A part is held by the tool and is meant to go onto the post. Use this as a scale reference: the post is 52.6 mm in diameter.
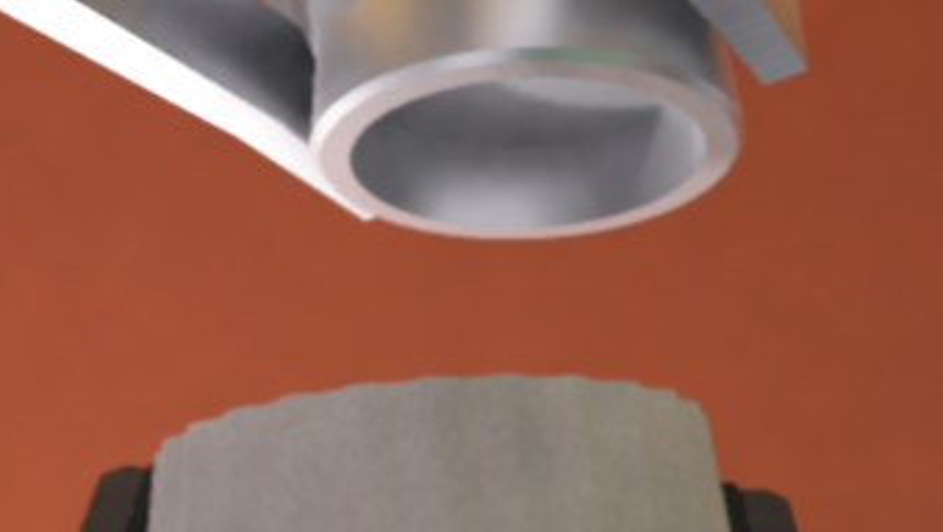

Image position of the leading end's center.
[433, 448]
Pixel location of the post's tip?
[525, 162]
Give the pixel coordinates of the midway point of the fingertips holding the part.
[439, 496]
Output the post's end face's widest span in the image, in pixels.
417
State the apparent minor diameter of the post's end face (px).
177
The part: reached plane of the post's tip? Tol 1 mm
No
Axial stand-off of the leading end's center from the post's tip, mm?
30.5 mm
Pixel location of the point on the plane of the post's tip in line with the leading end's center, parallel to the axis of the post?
[431, 178]
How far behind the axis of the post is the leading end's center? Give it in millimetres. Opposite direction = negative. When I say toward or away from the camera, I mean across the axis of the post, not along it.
3.9
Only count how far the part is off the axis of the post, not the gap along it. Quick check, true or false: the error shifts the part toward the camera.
False
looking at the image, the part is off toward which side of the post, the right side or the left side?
the left side
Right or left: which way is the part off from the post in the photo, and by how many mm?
Left, 11.8 mm
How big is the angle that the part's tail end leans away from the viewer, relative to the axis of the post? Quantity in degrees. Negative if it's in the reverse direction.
0
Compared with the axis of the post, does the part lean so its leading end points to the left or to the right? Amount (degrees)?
3 deg left
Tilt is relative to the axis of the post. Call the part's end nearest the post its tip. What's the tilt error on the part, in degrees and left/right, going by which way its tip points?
3° left
